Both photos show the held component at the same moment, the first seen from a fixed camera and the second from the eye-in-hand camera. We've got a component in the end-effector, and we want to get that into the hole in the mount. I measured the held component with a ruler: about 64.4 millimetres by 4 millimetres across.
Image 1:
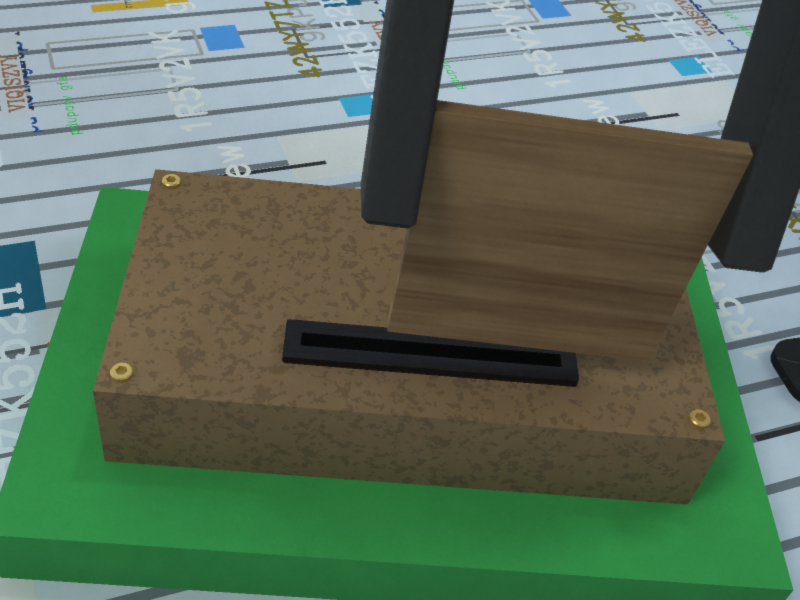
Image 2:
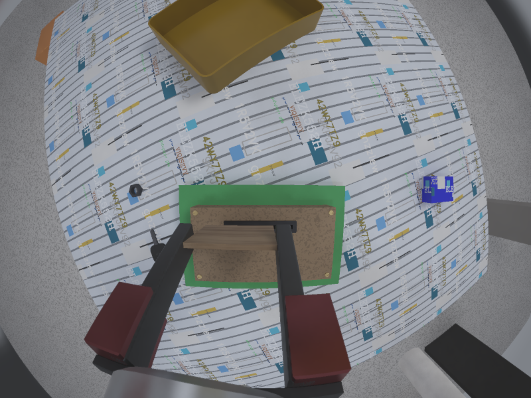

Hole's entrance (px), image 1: (432, 349)
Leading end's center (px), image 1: (519, 340)
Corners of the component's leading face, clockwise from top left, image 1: (387, 319), (646, 349), (648, 361), (387, 332)
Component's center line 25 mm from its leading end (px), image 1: (545, 267)
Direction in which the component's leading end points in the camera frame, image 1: [-0.15, 0.69, 0.71]
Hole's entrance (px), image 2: (260, 227)
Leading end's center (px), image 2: (239, 227)
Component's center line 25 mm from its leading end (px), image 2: (235, 233)
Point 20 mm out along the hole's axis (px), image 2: (260, 231)
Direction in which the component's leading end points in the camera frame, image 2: [-0.02, -0.08, 1.00]
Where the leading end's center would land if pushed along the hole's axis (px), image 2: (239, 225)
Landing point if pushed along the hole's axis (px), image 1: (513, 361)

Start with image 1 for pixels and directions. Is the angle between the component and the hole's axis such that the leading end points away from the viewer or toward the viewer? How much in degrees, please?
1° toward

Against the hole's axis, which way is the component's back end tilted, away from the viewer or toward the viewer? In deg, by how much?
1° away
